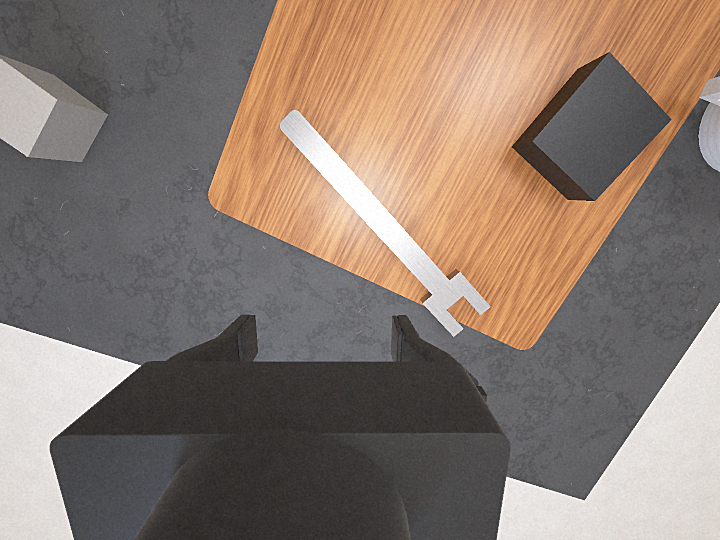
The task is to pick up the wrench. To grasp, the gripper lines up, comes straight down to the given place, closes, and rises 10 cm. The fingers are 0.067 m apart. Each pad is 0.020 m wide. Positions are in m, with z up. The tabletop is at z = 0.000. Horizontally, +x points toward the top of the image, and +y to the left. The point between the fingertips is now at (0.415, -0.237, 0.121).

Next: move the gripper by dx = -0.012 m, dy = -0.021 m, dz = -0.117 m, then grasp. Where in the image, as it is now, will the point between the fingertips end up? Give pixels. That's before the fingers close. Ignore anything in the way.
(361, 286)

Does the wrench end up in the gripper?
No.
